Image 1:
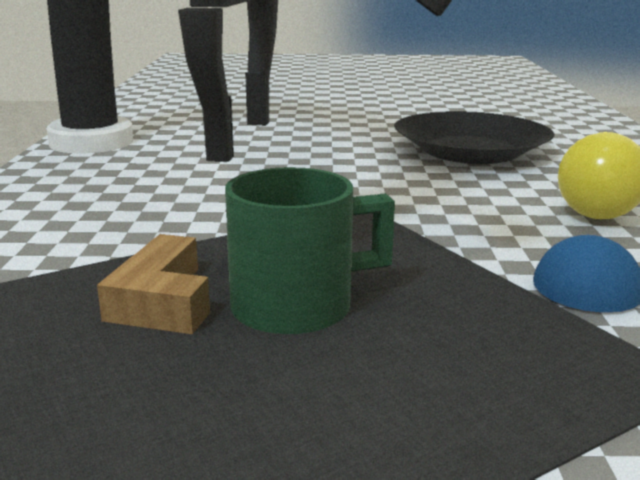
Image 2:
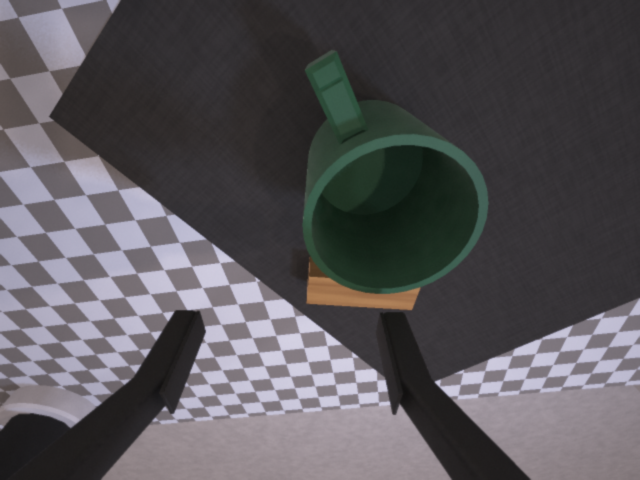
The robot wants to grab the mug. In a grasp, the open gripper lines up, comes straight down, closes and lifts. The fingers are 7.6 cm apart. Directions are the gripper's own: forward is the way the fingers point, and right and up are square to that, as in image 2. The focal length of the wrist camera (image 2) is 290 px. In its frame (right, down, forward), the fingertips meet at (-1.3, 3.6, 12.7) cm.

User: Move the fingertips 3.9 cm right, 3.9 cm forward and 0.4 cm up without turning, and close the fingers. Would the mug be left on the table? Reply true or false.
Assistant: true
